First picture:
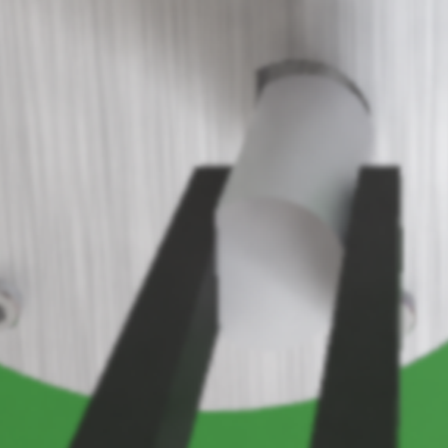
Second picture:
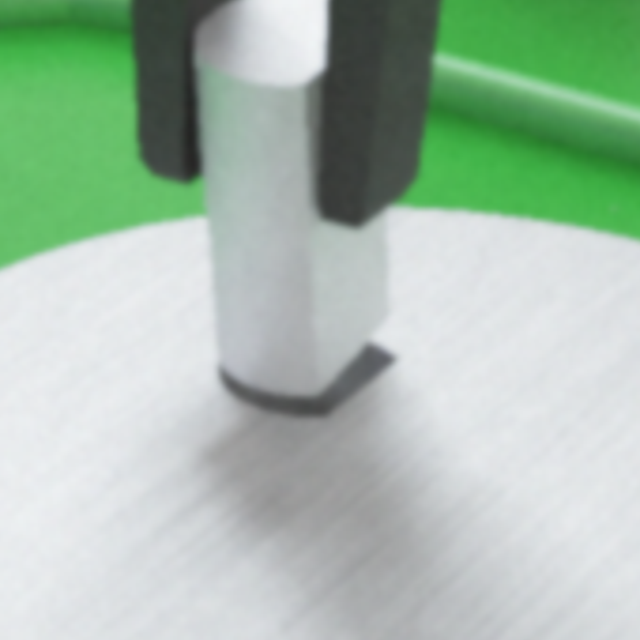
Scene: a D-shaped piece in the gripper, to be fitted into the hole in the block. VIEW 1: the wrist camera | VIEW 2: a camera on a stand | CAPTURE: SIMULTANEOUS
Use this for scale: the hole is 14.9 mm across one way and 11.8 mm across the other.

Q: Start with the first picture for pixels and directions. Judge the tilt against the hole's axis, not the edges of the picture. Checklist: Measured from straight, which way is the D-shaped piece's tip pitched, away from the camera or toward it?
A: The tip is pitched 8.7° away from the camera.

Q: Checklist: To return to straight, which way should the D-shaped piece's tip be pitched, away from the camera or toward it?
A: The tip should be pitched 8.7° toward the camera.

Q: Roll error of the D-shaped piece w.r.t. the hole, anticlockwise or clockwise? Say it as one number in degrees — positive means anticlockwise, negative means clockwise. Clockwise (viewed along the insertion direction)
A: 1.2

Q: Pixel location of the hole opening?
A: [299, 123]

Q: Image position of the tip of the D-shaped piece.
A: [305, 140]

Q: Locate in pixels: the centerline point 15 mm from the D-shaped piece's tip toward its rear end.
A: [285, 208]

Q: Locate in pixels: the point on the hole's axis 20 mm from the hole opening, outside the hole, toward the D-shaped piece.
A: [270, 243]

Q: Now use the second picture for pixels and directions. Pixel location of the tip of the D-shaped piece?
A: [308, 342]

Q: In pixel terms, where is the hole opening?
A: [313, 372]

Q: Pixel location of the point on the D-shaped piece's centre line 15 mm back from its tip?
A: [300, 178]

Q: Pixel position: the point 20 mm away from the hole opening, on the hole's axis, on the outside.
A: [324, 137]

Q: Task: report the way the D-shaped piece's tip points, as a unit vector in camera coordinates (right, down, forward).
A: [0.09, 0.82, 0.56]

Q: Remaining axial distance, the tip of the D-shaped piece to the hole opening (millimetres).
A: 2.2 mm

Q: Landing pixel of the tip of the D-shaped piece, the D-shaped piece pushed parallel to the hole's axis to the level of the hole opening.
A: [307, 366]

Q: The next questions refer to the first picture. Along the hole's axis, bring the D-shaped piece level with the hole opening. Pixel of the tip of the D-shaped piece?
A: [308, 128]
